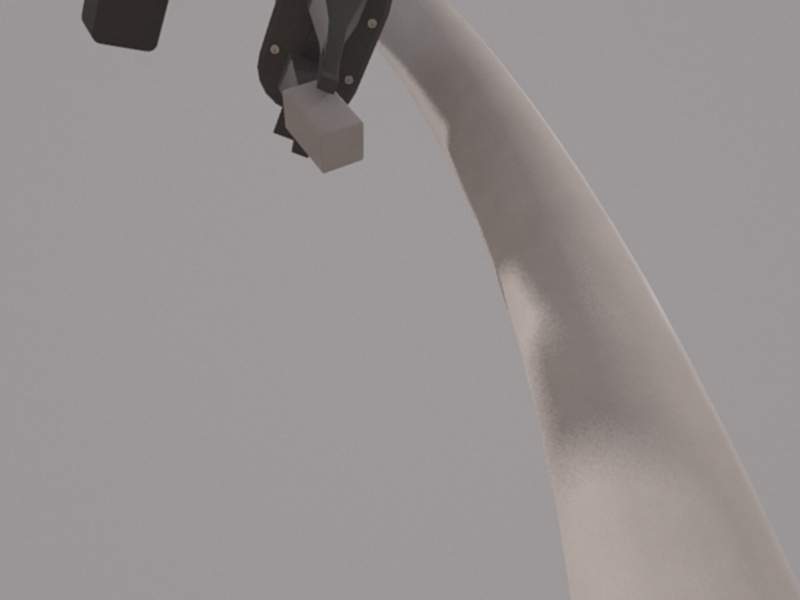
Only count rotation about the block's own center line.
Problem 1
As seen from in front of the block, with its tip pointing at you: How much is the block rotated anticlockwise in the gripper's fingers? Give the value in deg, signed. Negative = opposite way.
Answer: +26

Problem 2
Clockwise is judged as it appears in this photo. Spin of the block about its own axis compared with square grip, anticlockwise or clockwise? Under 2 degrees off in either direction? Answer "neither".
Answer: anticlockwise

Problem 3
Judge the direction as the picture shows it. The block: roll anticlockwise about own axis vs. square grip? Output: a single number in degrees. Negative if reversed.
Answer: +26
